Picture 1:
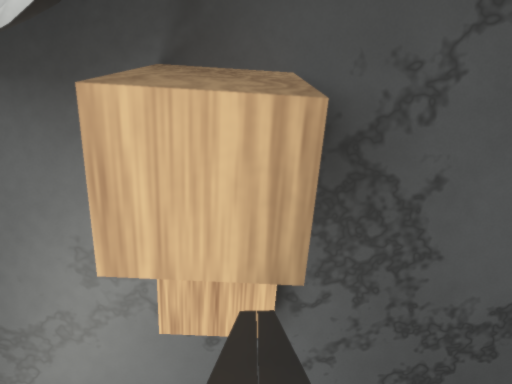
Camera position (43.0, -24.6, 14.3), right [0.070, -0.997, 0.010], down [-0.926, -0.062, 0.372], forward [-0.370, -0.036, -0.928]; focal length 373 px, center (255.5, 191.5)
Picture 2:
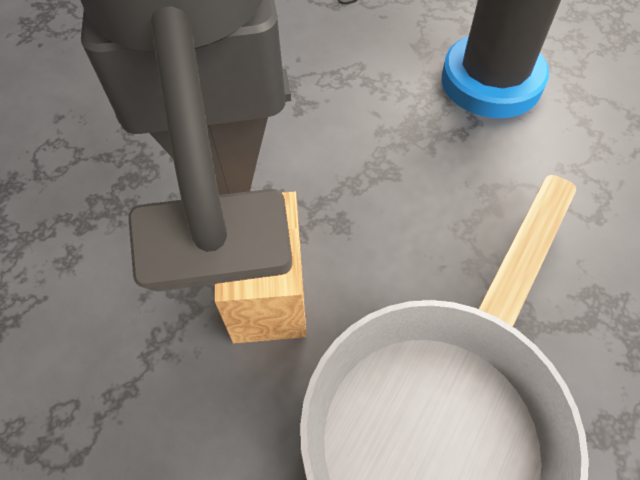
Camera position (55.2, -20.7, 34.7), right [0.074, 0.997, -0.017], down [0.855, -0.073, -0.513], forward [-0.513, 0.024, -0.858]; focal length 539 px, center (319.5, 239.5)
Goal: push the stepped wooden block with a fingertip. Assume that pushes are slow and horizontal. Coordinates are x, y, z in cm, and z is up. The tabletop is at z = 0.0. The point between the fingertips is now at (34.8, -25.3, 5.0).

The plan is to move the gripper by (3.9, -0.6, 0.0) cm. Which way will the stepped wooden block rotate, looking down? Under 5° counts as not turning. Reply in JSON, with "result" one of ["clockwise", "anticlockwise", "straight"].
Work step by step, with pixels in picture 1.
The push goes from (257, 324) to (289, 214).
In picture 1, it goes mostly up.
The center of mass is at (216, 185). Projected to the push's height, it's at (209, 215).
The push's line passes right of the center of mass.
Pushing up, right of the center of mass, turns it counterclockwise.
Answer: {"result": "anticlockwise"}

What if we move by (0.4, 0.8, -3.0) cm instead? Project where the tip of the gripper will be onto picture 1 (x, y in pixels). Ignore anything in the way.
(237, 261)

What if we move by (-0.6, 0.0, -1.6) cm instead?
(255, 308)

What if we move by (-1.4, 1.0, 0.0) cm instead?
(222, 356)

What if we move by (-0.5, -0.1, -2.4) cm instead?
(257, 290)

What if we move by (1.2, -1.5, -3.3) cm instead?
(298, 240)

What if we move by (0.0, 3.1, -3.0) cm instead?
(175, 265)

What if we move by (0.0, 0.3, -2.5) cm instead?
(248, 277)
